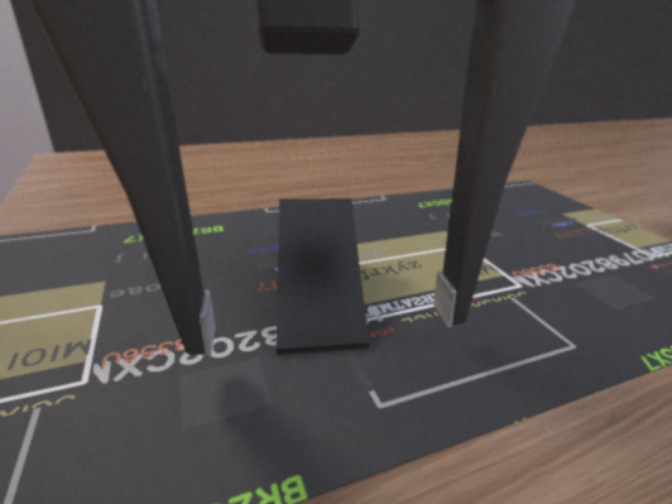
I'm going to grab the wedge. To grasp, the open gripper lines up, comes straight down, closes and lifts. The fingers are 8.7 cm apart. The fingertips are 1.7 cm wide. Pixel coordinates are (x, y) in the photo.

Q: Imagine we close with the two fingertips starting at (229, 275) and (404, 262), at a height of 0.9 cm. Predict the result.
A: It's held firmly, and lifts cleanly.
